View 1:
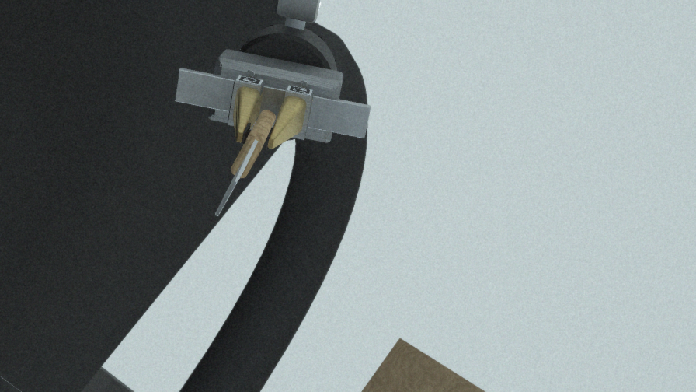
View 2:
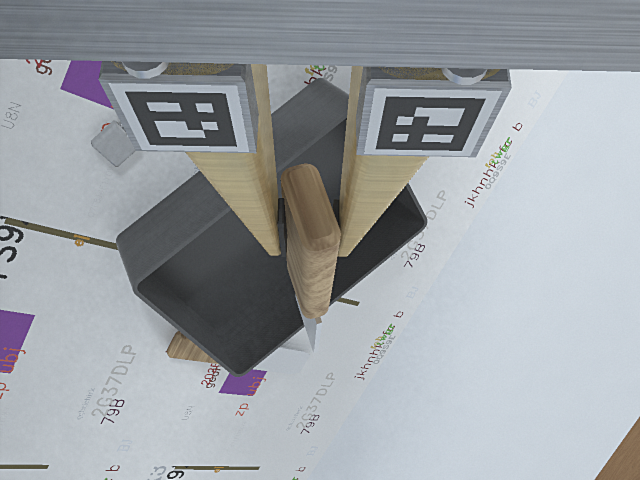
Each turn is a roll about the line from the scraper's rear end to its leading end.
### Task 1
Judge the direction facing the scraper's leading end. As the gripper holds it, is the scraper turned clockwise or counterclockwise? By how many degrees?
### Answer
Clockwise, 19°
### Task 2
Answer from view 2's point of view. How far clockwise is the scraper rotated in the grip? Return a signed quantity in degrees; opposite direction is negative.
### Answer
-19
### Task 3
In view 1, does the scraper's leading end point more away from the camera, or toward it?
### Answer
Toward
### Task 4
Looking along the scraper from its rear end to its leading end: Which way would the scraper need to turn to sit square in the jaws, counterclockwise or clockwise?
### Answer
Clockwise
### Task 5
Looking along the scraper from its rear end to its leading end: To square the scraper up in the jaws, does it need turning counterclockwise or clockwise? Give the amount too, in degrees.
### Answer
Clockwise, 19°
